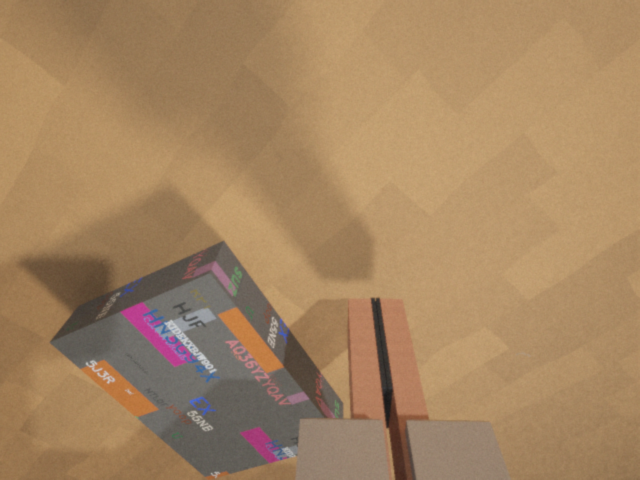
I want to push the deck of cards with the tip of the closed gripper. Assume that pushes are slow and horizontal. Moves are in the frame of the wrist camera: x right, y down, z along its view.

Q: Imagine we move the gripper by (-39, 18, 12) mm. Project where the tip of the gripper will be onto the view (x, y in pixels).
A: (252, 362)

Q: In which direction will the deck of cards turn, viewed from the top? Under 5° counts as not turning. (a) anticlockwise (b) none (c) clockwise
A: b
